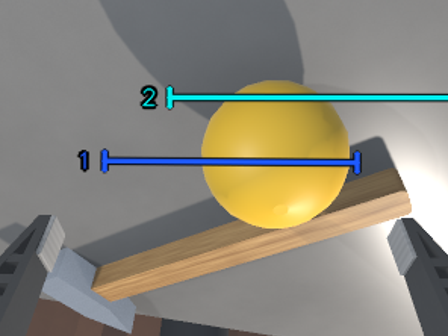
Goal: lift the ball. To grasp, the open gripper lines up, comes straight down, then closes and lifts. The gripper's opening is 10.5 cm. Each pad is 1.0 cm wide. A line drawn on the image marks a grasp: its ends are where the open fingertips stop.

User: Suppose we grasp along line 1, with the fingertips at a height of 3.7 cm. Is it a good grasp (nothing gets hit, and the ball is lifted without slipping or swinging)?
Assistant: Yes
